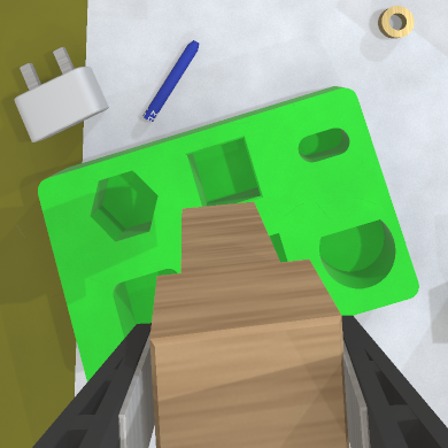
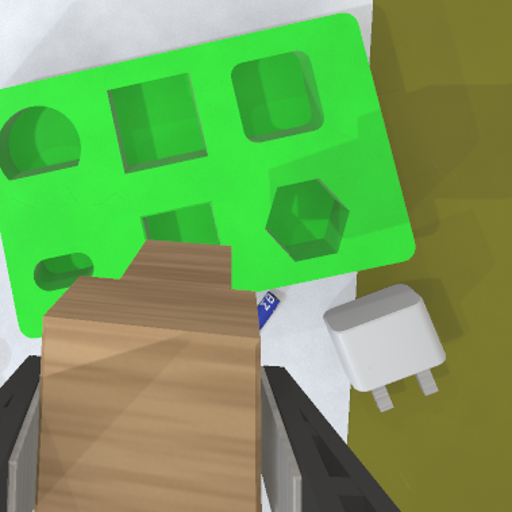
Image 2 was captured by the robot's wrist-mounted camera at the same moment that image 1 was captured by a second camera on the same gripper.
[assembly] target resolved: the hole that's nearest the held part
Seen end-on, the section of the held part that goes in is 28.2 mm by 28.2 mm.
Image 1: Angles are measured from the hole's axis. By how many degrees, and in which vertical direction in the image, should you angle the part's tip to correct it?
4° down
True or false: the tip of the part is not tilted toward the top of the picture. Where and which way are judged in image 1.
False
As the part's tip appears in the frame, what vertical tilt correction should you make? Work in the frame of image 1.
Tip tilted down
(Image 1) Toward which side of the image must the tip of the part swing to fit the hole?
Right
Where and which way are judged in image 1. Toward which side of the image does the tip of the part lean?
Left
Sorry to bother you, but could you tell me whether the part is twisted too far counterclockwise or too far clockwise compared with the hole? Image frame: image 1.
Clockwise
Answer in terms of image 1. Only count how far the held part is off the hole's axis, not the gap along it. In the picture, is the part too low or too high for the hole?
It's too low in the picture.
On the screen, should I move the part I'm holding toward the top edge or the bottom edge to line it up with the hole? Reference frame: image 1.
top
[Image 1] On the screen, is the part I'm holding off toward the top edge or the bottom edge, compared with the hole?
bottom
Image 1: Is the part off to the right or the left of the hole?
It's off to the right.
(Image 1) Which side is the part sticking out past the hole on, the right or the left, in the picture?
right
